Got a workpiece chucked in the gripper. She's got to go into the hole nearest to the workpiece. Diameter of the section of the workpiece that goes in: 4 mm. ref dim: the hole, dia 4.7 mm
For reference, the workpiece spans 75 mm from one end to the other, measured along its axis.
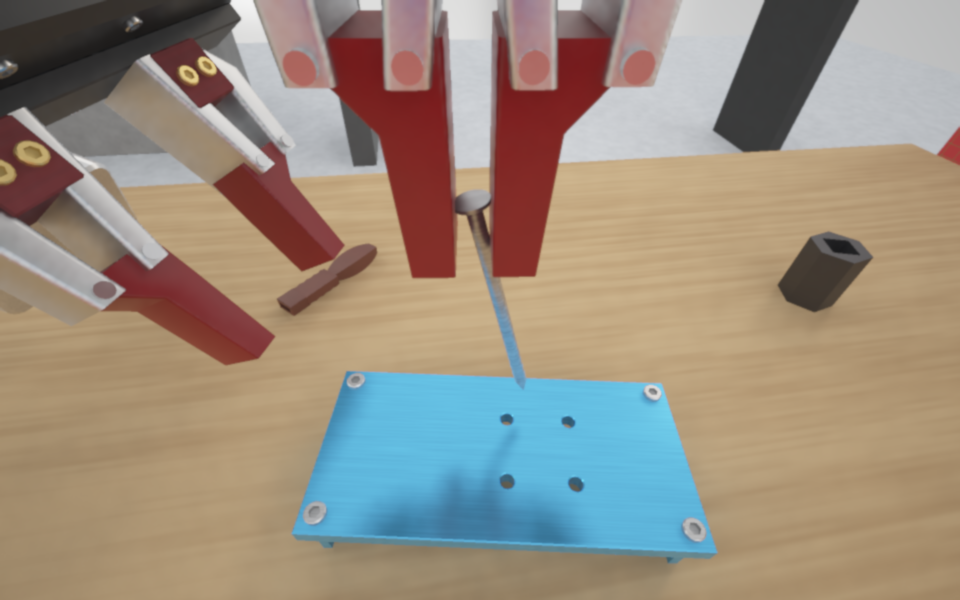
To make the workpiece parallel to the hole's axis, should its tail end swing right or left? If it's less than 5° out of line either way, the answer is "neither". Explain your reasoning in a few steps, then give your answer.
Bottom at [523, 389]
50 mm back along its center line: [493, 282]
If it were straight, that would be at [539, 278]
The difference has a component of 44.9 px left
At about 3.87 px/mm, that's 44.9 / 3.87 = 11.6 mm
Its tail end leans asin(11.6 / 50) = 13° that way, so its bottom points right
=> Right
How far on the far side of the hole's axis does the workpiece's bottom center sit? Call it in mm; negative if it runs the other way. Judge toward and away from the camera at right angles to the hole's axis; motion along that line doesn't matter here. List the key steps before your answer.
Bottom at [523, 389], hole at [506, 418]
Gap along the axis ≈ 12.9 mm
Pushed straight in, it lands at [520, 409]
Its miss has a component of 11.3 px away from the camera
Scale that way ≈ 2.45 px/mm
Offset = 11.3 / 2.45 = 4.6 mm
=> 4.6
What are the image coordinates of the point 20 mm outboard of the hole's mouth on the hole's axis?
[510, 386]
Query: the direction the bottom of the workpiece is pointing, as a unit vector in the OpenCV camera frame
[0.22, 0.70, 0.68]
